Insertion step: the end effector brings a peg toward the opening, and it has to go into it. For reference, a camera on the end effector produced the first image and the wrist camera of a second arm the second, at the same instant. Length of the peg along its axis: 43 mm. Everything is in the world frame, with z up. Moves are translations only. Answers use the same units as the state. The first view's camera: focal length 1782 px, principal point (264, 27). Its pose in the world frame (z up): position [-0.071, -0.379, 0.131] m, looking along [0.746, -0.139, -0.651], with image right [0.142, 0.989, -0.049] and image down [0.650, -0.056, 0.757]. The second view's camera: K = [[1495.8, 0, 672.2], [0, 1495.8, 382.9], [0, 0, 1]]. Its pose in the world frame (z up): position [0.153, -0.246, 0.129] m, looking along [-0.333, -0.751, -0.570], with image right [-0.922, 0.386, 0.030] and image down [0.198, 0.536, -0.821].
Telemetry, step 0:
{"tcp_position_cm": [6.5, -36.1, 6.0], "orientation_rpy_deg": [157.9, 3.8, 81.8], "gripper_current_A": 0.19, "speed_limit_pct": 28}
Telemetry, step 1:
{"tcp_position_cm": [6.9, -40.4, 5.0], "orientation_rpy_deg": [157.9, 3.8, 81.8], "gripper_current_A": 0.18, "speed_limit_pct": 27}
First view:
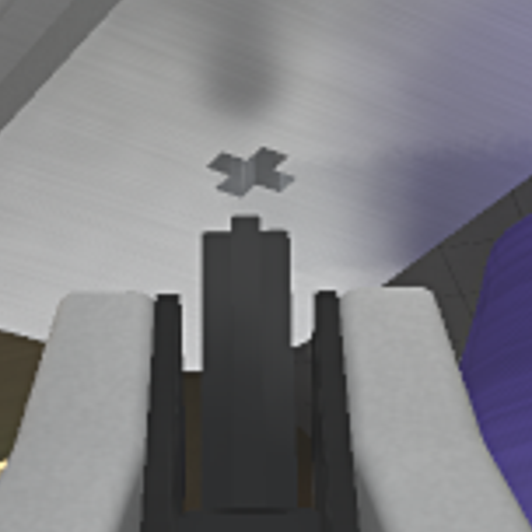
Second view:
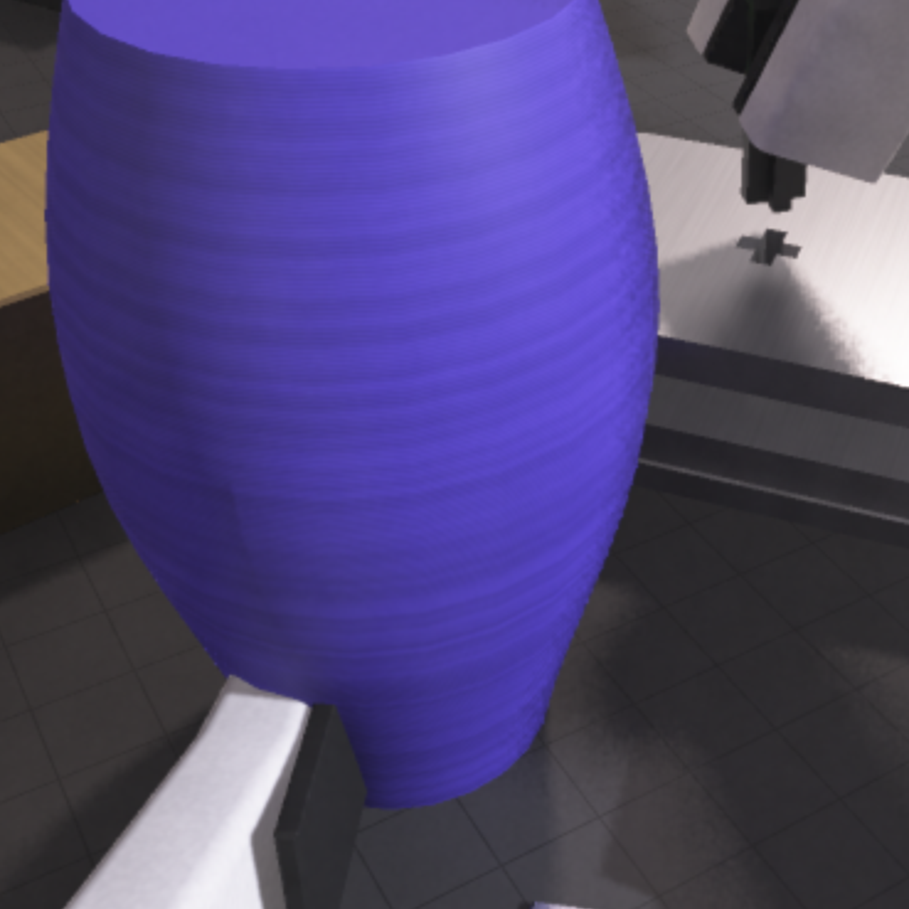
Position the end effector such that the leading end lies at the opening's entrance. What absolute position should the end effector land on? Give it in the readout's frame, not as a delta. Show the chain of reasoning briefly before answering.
Now at [6.9, -40.4, 5.0]
Move by [0.0, 0.0, -0.7]
x: 6.9 + 0.0 = 6.9
y: -40.4 + 0.0 = -40.4
z: 5.0 - 0.7 = 4.3
So: [6.9, -40.4, 4.3]
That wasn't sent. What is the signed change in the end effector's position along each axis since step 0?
[0.4, -4.3, -1.0]
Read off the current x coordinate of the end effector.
6.9 cm
